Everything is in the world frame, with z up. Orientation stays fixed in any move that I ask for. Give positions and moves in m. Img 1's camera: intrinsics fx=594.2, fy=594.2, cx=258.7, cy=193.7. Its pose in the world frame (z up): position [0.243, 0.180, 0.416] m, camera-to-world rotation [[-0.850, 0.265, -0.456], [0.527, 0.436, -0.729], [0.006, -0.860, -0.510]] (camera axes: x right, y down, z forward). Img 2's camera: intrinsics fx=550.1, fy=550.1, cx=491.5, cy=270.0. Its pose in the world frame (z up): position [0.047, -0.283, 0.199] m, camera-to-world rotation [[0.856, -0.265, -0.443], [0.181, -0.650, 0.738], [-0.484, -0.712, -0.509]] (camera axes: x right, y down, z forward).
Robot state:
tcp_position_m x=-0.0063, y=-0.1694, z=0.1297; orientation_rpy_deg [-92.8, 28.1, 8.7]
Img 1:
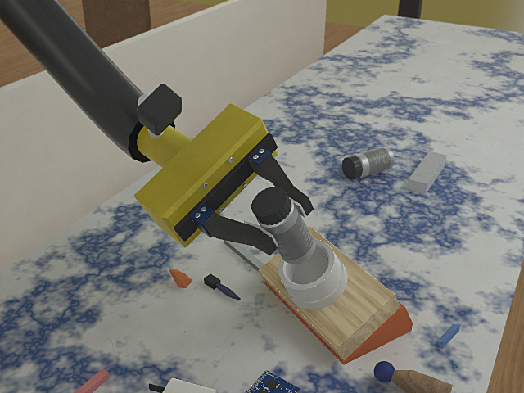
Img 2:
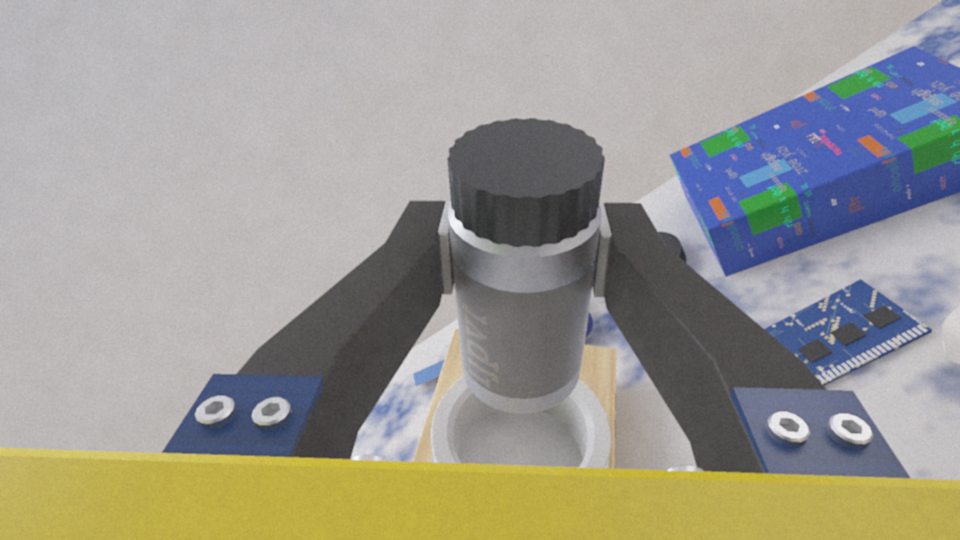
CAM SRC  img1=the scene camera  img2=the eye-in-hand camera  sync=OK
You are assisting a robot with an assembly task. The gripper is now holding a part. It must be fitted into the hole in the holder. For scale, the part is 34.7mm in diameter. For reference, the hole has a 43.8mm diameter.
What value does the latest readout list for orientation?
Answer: [-92.8, 28.1, 8.7]

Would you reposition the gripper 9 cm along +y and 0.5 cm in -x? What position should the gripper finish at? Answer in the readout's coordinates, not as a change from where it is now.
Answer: x=-0.0113, y=-0.0794, z=0.1297
